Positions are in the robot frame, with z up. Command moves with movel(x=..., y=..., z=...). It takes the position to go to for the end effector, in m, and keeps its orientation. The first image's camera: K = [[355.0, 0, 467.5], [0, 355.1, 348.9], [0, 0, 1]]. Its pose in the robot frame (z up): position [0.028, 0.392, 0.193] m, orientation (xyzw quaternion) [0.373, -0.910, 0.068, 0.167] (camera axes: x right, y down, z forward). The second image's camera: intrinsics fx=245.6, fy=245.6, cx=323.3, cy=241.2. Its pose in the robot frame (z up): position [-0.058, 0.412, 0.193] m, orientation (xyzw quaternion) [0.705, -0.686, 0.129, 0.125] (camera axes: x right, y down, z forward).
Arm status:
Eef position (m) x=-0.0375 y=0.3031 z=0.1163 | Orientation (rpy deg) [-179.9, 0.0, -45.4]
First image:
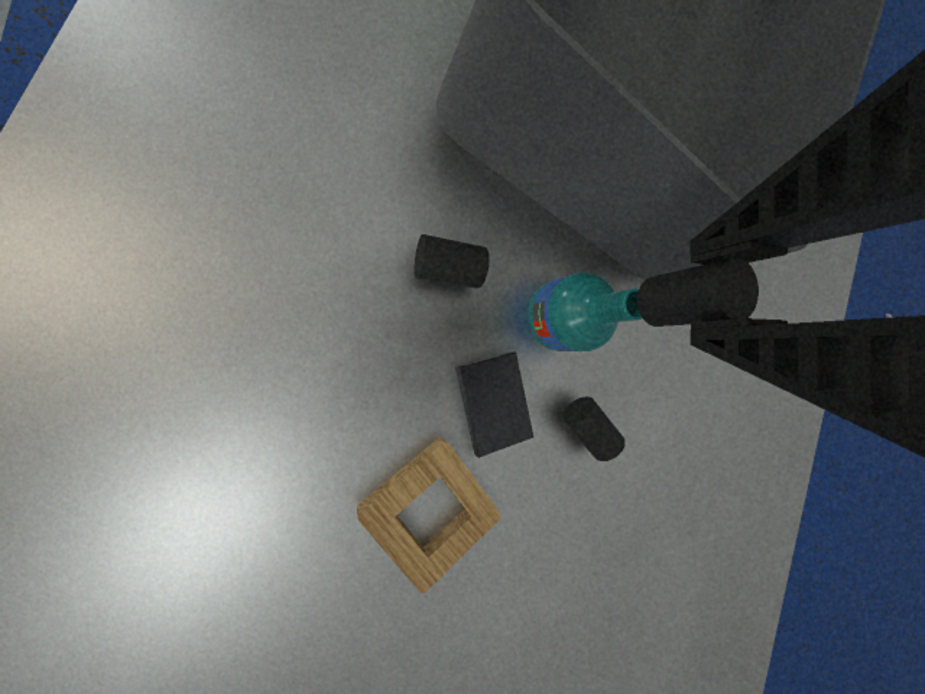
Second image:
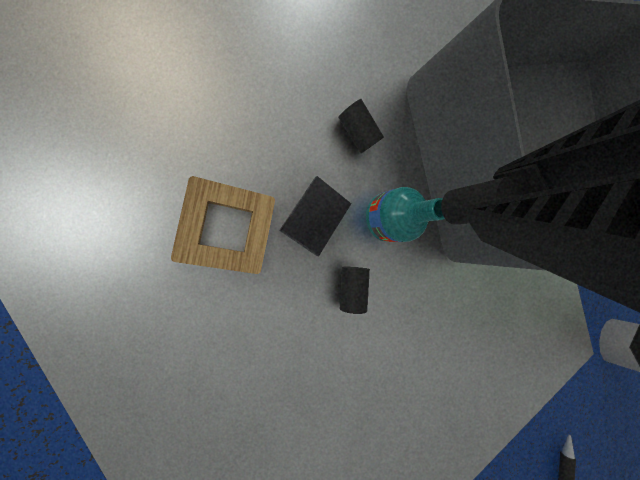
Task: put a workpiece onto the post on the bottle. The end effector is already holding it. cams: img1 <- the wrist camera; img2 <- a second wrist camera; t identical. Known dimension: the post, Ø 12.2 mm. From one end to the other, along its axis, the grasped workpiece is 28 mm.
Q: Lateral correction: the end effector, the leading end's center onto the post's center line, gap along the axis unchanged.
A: movel(x=-0.0373, y=0.3033, z=0.1163)
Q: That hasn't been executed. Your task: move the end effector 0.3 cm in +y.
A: movel(x=-0.0375, y=0.3061, z=0.1163)
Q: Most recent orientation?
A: [-179.9, 0.0, -45.4]
